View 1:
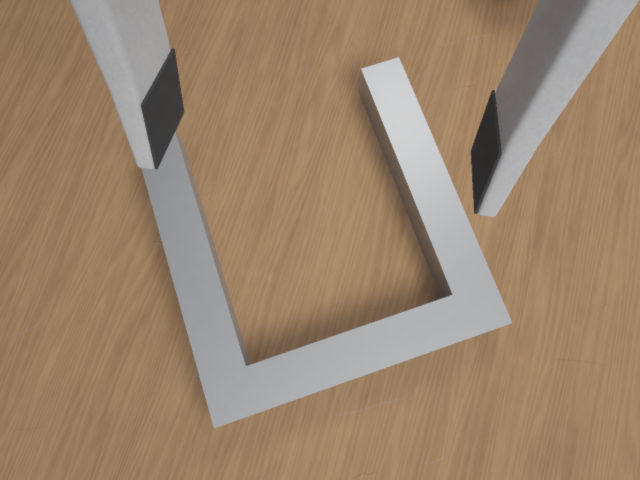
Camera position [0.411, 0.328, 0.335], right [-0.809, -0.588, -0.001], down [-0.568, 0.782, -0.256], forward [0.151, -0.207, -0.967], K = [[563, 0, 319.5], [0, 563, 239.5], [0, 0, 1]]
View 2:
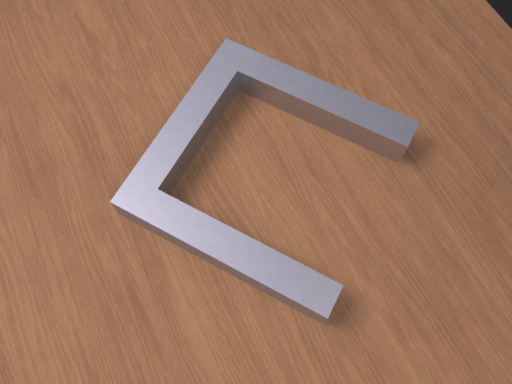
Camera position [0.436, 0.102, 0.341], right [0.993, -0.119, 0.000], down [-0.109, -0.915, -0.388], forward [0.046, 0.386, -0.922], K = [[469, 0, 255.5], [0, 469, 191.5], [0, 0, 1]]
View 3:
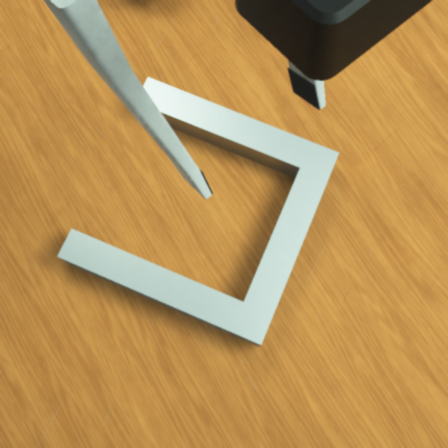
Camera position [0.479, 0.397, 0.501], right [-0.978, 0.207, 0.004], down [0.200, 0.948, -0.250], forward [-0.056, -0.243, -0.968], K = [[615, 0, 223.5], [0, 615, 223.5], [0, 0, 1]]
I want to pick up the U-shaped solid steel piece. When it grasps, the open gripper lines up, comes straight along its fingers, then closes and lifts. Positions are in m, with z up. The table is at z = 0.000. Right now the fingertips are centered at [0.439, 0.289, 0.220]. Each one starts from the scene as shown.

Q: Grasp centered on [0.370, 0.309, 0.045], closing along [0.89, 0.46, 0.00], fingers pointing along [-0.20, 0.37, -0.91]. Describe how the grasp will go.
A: The fingers miss it, and close on air.

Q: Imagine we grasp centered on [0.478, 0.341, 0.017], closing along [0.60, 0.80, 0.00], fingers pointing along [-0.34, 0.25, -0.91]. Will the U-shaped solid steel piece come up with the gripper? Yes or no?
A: No
